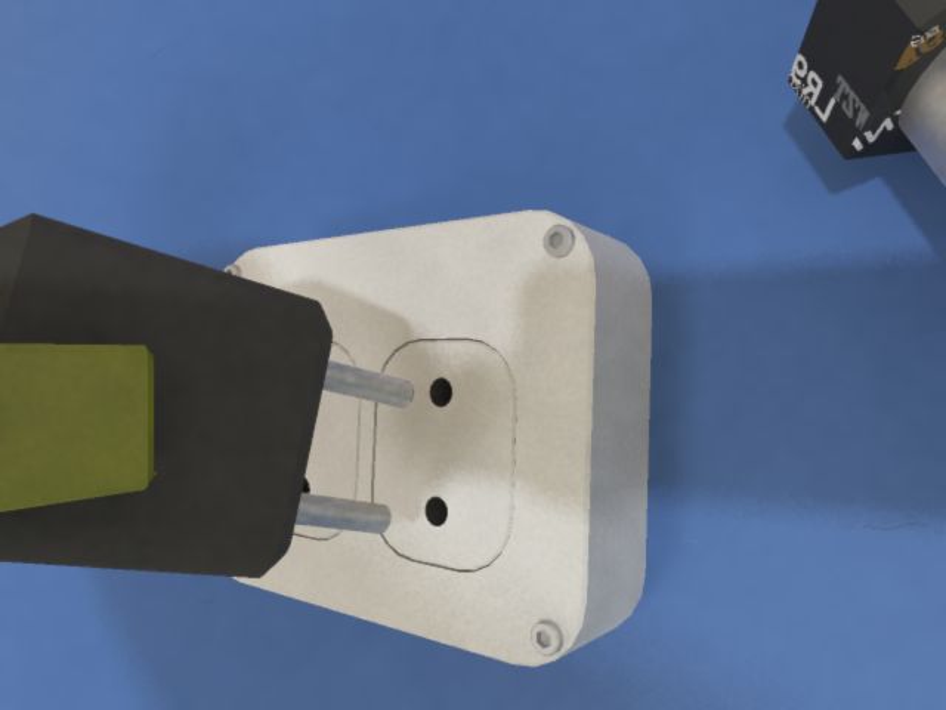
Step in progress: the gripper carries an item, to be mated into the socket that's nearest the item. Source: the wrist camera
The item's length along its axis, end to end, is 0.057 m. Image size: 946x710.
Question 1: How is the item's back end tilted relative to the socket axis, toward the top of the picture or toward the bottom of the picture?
up
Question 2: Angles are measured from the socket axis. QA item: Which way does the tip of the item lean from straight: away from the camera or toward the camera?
The tip leans 15.8° toward the camera.
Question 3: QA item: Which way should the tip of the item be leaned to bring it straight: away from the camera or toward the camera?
The tip should be leaned 15.8° away from the camera.
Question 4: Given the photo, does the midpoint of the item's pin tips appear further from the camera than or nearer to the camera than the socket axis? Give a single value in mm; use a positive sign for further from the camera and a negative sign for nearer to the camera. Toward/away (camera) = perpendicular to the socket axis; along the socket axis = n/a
1.2
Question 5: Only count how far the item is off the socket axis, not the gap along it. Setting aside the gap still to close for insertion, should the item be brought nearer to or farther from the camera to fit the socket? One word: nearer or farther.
nearer
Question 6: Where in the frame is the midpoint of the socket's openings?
x=438, y=451
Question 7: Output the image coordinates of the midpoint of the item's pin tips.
x=396, y=456
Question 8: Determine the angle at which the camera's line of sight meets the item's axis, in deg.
59.1 degrees
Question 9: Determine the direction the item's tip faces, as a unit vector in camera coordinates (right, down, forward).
[0.79, 0.24, 0.57]
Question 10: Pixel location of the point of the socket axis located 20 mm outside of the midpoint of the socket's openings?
x=347, y=458
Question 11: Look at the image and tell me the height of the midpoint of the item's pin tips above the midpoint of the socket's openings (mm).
8.6 mm
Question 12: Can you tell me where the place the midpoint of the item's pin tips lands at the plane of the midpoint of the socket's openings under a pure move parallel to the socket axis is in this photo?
x=432, y=453
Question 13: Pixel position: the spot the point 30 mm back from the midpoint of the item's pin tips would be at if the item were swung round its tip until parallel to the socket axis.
x=226, y=468
